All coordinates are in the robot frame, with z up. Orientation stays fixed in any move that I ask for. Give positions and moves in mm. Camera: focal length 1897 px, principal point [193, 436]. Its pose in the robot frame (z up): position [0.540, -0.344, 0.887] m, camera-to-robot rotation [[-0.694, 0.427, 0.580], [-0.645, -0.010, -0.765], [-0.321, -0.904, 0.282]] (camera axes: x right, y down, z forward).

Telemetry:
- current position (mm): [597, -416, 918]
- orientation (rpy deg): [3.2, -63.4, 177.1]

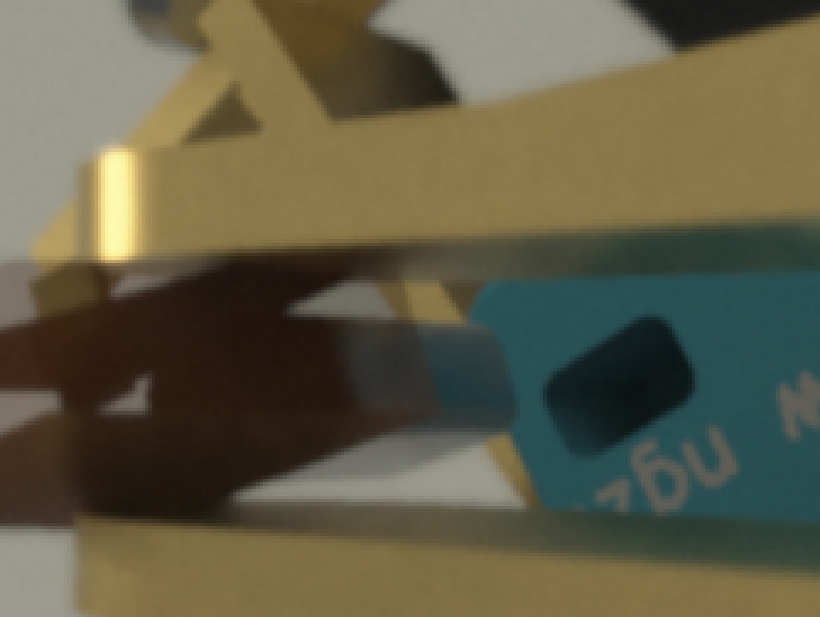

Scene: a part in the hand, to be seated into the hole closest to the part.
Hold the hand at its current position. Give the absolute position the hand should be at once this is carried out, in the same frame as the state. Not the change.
[597, -416, 918]

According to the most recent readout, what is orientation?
[3.2, -63.4, 177.1]
